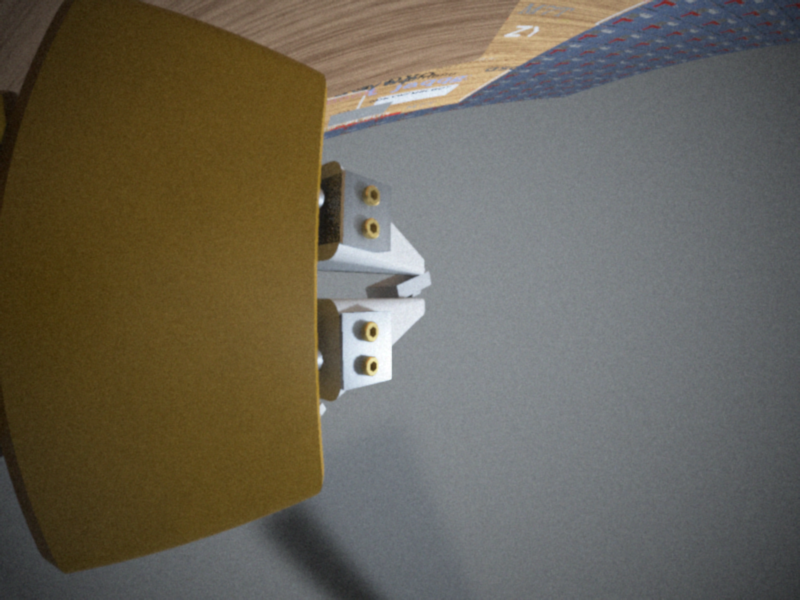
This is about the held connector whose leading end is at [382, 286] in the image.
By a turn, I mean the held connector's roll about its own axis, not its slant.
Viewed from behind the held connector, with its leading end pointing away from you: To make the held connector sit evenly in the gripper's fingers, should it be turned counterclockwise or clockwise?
Clockwise

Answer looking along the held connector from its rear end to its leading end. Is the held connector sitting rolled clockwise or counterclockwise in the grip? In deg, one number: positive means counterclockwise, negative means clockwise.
16.9

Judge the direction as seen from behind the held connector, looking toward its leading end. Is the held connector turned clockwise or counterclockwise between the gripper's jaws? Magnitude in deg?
Counterclockwise, 16.9°

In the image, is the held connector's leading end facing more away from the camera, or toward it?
Away

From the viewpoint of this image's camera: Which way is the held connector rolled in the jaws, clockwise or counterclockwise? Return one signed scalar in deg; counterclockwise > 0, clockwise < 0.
16.9
